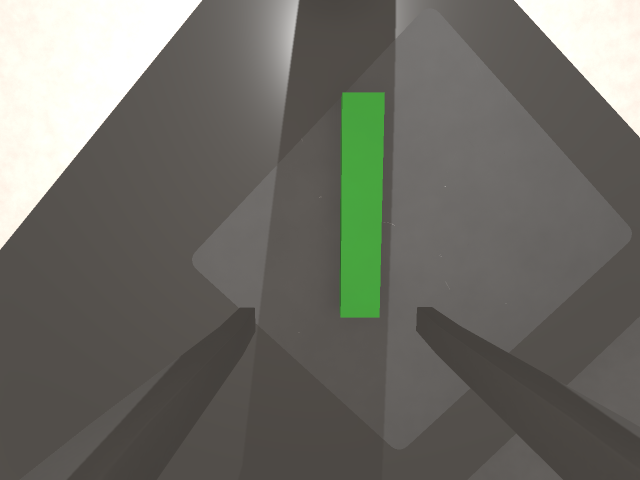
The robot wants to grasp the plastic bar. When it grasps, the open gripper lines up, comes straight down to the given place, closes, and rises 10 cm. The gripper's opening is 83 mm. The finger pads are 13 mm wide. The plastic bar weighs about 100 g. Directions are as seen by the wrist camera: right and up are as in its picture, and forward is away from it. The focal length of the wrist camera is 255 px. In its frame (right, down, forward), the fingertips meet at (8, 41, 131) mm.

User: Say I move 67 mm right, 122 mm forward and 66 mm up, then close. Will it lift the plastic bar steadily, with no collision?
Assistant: No.

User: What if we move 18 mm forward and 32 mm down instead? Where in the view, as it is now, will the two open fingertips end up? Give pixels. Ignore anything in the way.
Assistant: (263, 365) and (404, 364)

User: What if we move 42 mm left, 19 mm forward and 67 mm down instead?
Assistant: (191, 423) and (333, 422)
